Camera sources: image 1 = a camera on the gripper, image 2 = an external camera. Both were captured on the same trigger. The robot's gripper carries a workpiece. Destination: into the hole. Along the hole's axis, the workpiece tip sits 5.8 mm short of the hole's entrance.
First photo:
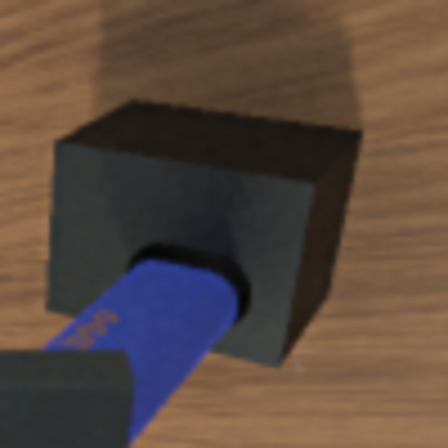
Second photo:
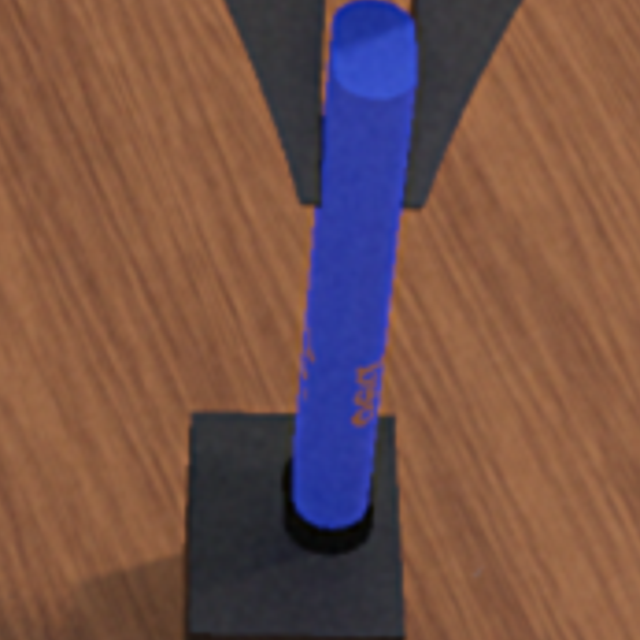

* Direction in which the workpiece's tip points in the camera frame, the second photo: [-0.08, 0.64, 0.77]
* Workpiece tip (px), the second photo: (330, 478)
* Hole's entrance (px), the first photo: (186, 286)
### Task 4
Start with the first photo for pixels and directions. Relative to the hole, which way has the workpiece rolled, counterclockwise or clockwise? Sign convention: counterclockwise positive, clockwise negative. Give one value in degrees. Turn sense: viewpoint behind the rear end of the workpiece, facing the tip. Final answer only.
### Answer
0
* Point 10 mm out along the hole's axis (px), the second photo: (330, 466)
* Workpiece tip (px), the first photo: (180, 297)
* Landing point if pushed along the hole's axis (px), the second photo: (328, 497)
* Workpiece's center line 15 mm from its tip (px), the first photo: (154, 323)
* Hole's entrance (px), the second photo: (327, 499)
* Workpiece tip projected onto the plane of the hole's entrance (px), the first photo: (189, 288)
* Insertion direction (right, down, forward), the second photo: [-0.08, 0.63, 0.77]
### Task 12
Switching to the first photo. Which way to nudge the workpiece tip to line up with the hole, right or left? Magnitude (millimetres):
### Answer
0.7 mm left
